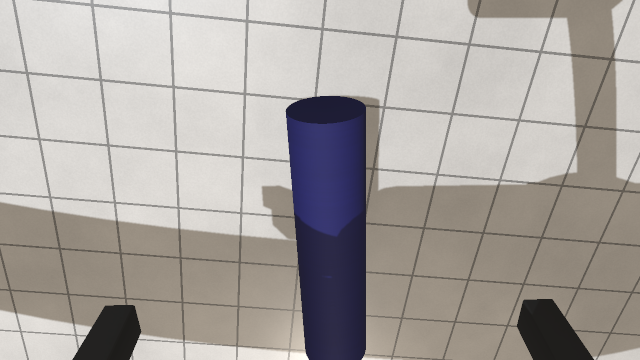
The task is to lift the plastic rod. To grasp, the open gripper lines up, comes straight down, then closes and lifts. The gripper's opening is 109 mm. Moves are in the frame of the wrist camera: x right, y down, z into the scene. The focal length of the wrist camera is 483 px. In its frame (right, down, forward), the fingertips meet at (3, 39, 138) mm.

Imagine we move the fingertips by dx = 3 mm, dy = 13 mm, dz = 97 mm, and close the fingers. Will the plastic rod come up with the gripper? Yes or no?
Yes

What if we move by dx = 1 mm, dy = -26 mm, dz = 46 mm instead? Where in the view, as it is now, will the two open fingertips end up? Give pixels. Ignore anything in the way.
(185, 214) and (471, 211)
